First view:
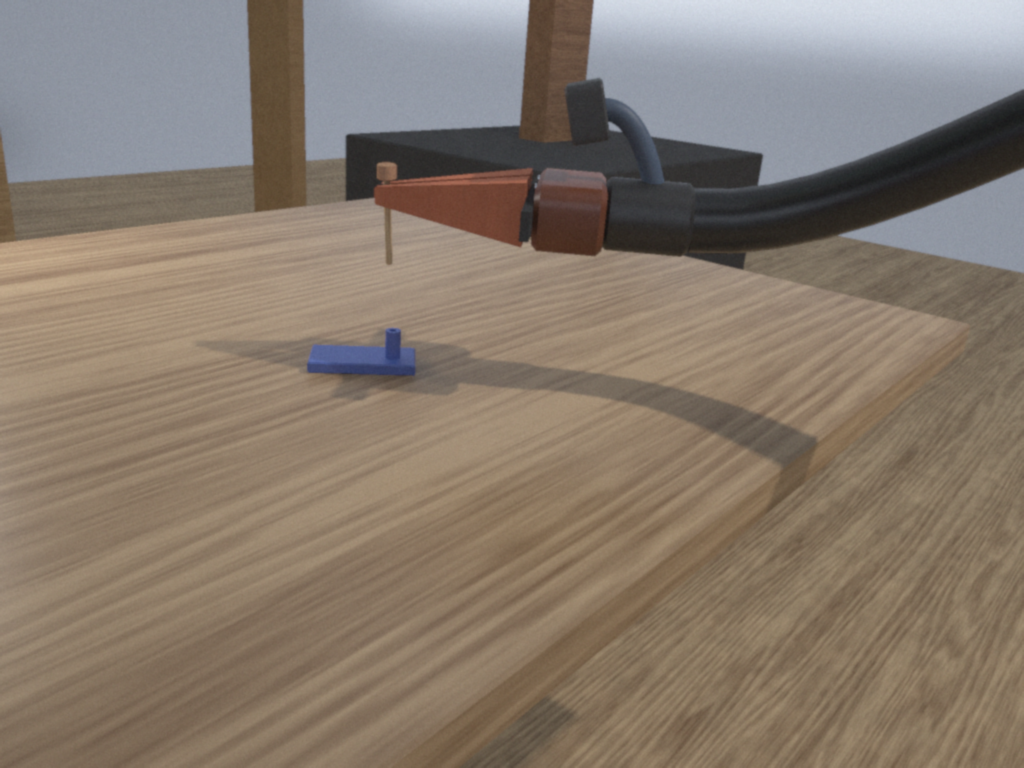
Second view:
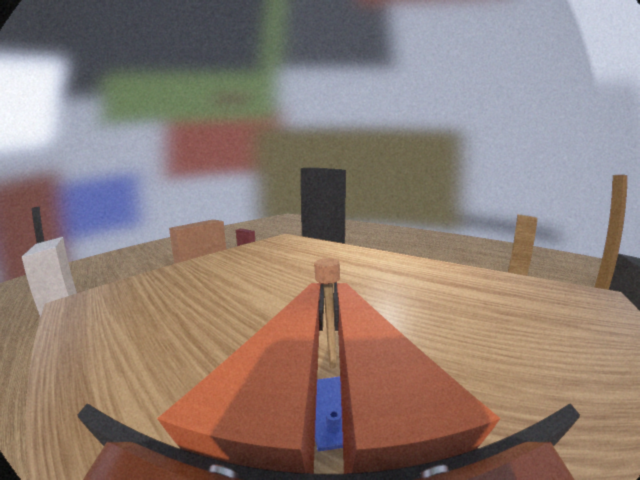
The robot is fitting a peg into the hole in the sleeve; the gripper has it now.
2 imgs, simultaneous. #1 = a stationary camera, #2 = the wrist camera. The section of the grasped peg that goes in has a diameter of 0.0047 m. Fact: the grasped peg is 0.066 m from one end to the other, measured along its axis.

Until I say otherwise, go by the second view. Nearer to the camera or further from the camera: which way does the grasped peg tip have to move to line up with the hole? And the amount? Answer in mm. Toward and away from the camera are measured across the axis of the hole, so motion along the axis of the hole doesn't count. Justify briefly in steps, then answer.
The second view: tip at [332, 366], hole at [333, 414]
The first view: tip at [389, 264], hole at [393, 330]
Let g be the gap along the axis, d the offset away from the second view's camera, and s the offset to the right in the second view
s ≈ -1.2 mm
In the second view it looks 29.6 mm out along the axis: 0.57 g + 0.82 d = 29.6
In the first view it looks 44.3 mm out along the axis: 0.95 g + 0.07 d + 0.32 s = 44.3
Solving: g = 46.8 mm, d = 3.6 mm
Answer: 3.6 mm nearer
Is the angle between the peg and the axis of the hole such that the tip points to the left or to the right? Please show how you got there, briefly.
Tip at [332, 366]
50 mm back along its center line: [328, 292]
If it were straight, that would be at [333, 293]
The difference has a component of 5.3 px to the left
At about 2.0 px/mm, that's 5.3 / 2.0 = 2.6 mm
Its tail end leans asin(2.6 / 50) = 3° that way, so its tip points to the right
Answer: right
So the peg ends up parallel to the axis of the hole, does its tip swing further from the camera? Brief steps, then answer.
If it were straight, the peg would be seen about 46° from end-on
It's seen about 48° from end-on
Its tail end leans 48 - 46 = 2° further from the camera, so its tip points nearer to the camera
Answer: yes
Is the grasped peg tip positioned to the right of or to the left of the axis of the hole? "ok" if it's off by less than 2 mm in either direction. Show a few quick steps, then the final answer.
Tip at [332, 366], hole at [333, 414]
Gap along the axis ≈ 46.9 mm
Pushed straight in, it lands at [332, 410]
Its miss has a component of 1.7 px to the left
Scale that way ≈ 1.42 px/mm
Offset = 1.7 / 1.42 = 1.2 mm
Answer: ok
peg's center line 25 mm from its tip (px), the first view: [388, 227]
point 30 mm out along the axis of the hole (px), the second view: [334, 388]
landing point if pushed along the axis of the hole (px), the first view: [387, 330]
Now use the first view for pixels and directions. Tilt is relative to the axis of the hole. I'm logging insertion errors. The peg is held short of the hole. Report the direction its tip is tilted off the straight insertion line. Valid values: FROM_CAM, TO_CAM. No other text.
FROM_CAM
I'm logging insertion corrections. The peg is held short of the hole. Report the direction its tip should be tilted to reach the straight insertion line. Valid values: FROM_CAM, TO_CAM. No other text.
TO_CAM
